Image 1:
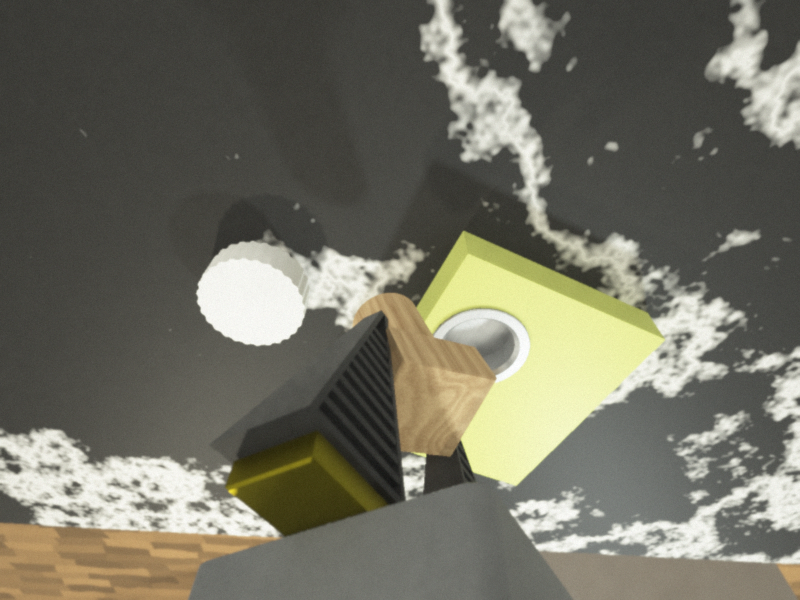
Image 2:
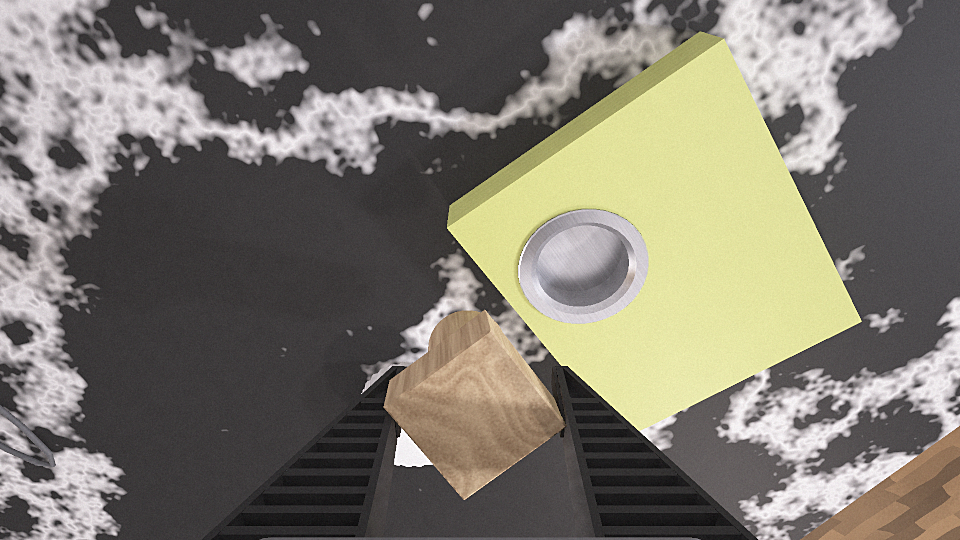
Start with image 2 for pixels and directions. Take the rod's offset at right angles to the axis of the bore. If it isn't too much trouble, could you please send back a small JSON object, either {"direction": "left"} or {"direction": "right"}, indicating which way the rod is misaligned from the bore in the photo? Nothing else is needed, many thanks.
{"direction": "left"}
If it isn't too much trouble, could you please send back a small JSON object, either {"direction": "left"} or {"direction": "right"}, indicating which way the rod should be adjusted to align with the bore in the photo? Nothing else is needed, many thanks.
{"direction": "right"}
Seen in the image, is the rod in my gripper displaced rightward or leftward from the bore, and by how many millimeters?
Leftward, 38.8 mm
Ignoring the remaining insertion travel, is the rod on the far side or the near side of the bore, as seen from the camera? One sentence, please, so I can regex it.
It is on the far side.
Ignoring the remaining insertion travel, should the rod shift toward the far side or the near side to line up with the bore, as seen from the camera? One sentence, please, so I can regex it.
It should shift toward the near side.
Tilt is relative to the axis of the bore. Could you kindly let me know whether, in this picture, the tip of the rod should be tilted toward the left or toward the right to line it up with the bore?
The tip should be tilted toward the right.
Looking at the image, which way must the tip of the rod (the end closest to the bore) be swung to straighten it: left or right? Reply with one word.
right
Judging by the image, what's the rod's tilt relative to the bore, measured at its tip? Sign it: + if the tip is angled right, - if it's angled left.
-6°
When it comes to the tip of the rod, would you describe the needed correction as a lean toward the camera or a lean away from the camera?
Toward
